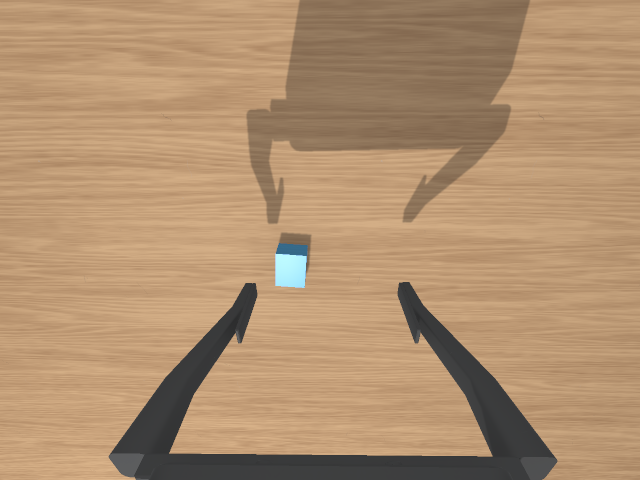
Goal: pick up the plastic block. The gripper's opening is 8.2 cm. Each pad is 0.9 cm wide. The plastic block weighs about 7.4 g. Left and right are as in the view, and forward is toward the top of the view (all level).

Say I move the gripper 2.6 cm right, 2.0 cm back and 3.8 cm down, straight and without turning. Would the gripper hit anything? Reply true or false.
true

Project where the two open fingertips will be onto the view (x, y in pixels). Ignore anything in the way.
(305, 278) and (417, 277)

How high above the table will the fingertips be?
0.6 cm

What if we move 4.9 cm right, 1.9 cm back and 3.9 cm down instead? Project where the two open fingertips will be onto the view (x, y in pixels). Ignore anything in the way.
(337, 277) and (449, 276)

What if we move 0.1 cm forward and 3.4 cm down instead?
(267, 256) and (386, 255)
